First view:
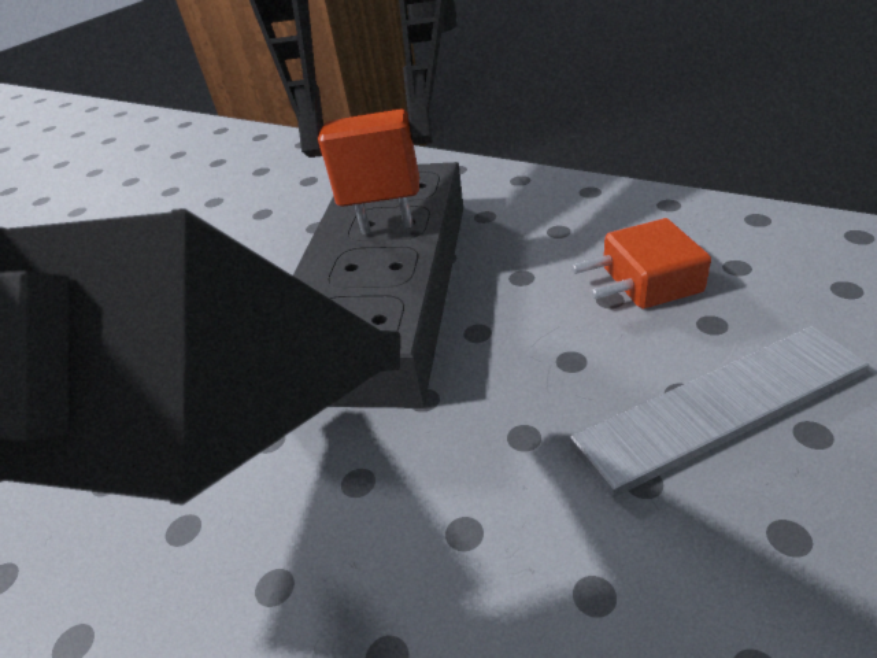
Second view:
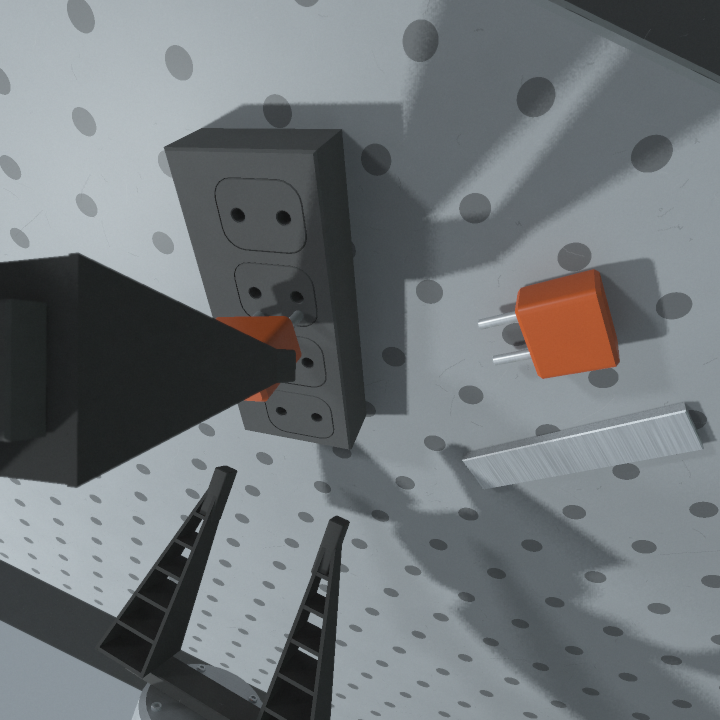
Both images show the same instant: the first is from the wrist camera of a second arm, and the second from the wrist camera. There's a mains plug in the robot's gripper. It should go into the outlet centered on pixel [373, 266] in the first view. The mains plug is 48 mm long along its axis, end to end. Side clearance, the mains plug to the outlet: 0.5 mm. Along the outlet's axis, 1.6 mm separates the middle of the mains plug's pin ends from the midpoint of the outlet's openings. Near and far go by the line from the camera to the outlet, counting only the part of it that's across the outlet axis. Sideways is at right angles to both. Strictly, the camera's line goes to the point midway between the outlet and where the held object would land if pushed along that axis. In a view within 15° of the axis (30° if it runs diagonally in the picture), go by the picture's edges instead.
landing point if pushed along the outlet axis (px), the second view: x=281, y=312
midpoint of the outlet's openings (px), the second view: x=288, y=360

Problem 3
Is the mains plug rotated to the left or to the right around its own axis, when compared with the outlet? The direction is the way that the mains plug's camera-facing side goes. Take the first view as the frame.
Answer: right

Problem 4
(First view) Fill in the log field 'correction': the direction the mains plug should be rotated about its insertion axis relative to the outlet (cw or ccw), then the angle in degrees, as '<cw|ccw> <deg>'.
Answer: cw 9
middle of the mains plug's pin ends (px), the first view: x=387, y=229
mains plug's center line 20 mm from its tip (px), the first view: x=377, y=187
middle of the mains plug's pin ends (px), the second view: x=279, y=314
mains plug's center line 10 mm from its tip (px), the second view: x=268, y=326
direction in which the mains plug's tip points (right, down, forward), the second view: [0.34, -0.55, 0.77]
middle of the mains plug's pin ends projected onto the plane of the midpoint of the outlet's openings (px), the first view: x=388, y=232
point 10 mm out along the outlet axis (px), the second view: x=279, y=373

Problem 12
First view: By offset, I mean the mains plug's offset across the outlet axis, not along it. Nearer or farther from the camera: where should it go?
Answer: nearer

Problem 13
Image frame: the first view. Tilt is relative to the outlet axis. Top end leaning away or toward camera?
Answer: away

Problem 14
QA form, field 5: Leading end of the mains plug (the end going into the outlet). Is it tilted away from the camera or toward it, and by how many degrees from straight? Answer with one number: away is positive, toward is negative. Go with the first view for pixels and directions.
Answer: -4°
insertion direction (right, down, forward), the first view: [0.12, 0.74, 0.66]
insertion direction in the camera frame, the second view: [0.30, -0.60, 0.74]

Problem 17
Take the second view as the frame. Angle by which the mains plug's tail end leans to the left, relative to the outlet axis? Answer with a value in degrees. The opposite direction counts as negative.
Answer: 4

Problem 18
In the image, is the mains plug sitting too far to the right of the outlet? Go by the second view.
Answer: No
